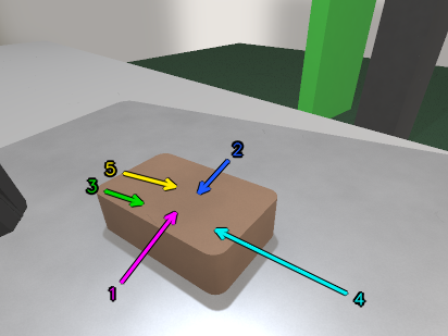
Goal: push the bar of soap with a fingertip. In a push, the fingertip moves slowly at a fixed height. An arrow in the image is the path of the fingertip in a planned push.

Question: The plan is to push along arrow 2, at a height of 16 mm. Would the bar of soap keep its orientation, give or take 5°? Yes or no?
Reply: Yes
